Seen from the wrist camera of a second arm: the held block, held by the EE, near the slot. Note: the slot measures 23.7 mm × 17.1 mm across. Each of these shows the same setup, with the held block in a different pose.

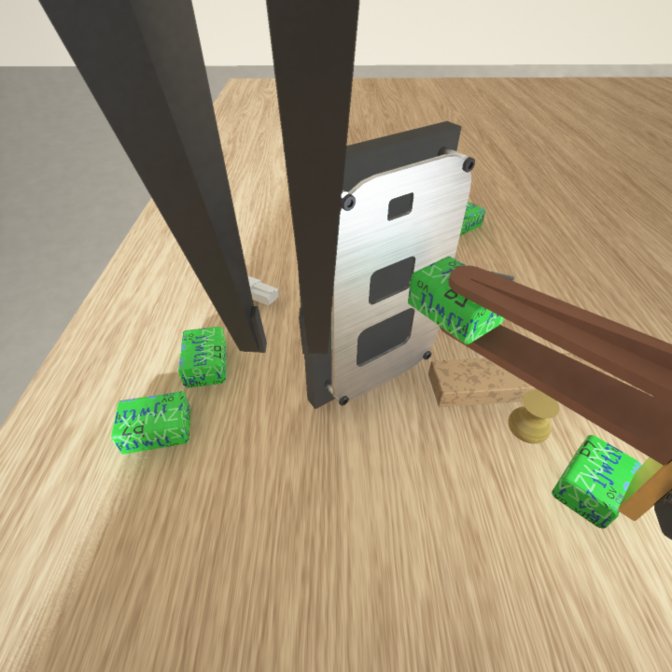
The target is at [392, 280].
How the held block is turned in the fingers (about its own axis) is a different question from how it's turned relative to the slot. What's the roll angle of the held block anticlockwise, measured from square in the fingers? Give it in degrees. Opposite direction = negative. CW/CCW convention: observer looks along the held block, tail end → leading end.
0
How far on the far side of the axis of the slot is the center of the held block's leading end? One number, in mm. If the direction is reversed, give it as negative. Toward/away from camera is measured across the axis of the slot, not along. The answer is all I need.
9
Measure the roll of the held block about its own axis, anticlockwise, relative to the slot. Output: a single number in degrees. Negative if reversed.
0

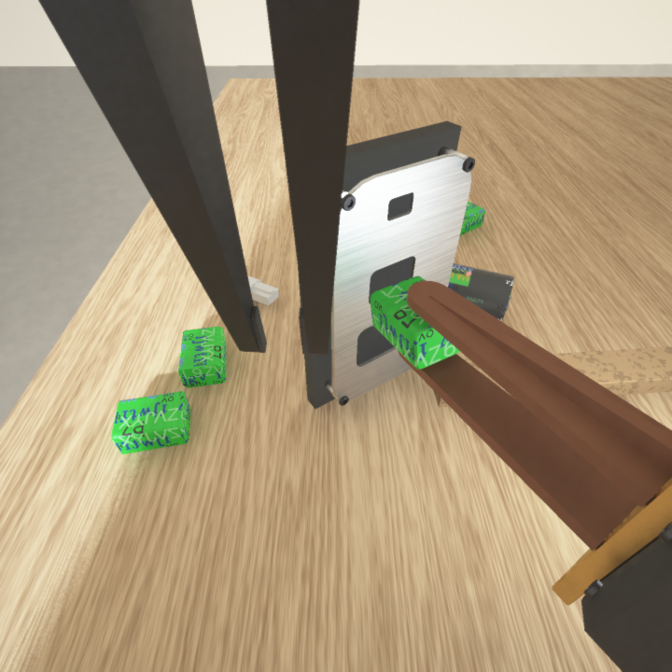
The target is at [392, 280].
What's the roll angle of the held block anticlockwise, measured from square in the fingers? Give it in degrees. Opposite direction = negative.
7
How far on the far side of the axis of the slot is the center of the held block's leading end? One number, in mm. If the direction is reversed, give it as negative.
-5
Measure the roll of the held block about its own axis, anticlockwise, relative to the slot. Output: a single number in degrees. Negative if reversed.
4

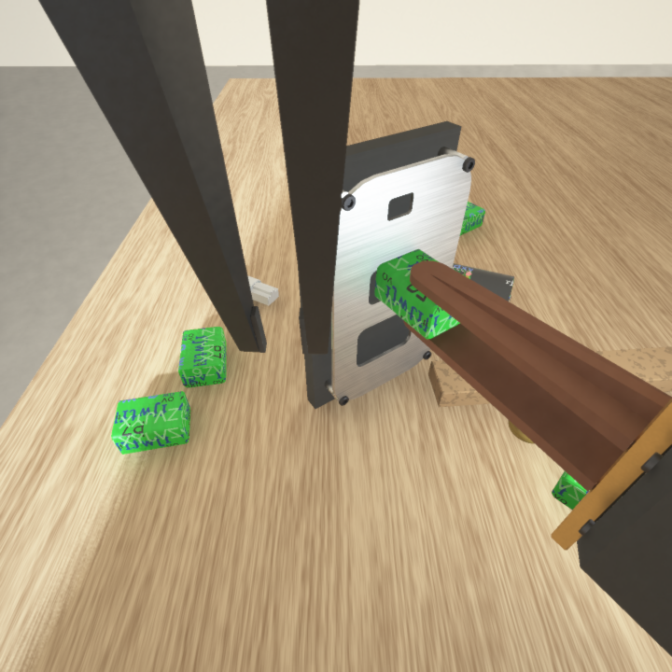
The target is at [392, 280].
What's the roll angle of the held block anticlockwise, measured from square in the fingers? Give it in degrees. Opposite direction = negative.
0
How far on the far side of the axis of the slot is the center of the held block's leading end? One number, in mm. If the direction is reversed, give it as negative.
-2
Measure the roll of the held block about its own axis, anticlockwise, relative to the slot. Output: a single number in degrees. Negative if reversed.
0

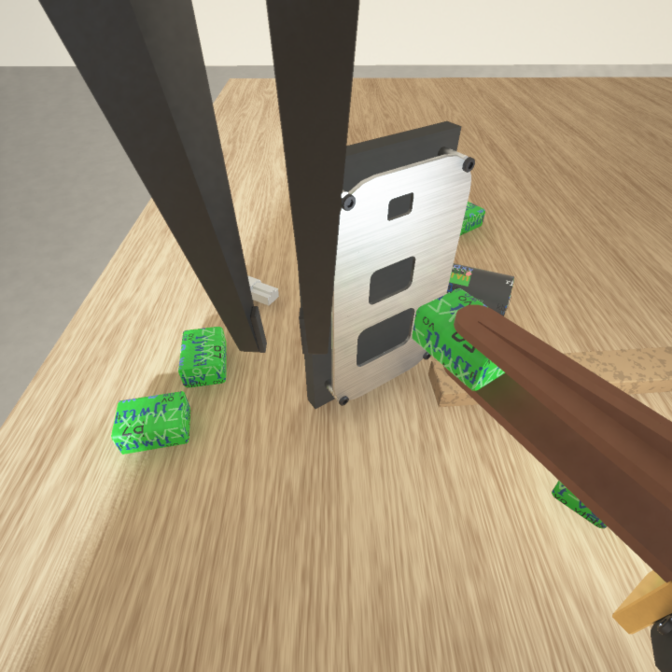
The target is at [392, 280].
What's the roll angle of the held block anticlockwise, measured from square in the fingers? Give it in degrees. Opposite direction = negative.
0
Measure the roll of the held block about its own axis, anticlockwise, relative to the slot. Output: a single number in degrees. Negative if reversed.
0
